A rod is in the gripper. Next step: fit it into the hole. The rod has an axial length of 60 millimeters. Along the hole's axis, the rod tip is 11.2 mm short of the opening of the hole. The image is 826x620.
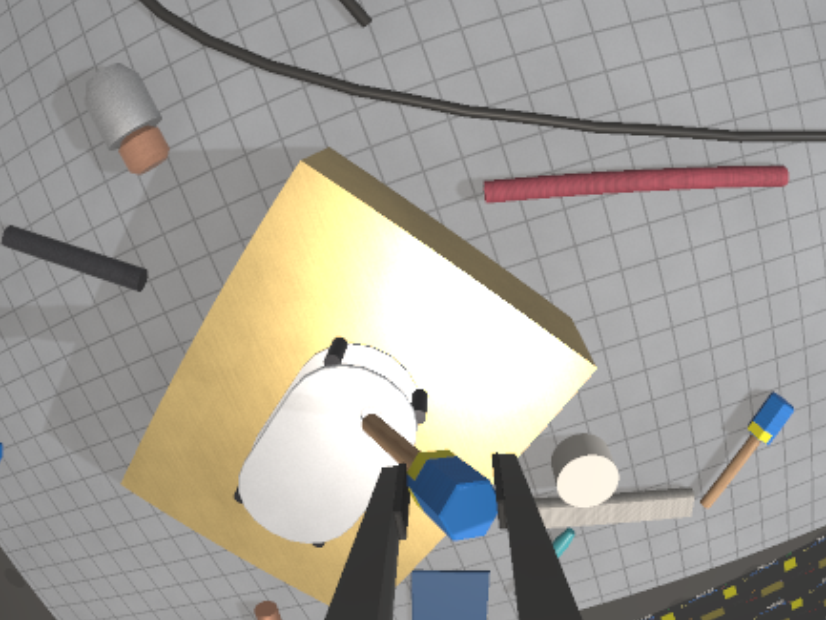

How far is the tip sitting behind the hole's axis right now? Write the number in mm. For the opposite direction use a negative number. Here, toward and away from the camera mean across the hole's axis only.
-4
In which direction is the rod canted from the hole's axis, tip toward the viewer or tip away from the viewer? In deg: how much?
away, 17°
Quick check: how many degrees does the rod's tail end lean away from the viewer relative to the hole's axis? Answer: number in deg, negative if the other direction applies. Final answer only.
-17
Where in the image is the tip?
(370, 423)
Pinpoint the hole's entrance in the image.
(371, 416)
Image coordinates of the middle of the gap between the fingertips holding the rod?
(450, 471)
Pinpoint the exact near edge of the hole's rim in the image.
(372, 407)
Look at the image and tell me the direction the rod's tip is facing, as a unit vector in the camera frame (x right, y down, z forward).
[-0.44, -0.21, 0.88]
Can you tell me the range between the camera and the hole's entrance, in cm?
18.9 cm
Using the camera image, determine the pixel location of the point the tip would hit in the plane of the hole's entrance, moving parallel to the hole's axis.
(374, 404)
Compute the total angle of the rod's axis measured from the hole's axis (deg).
28°
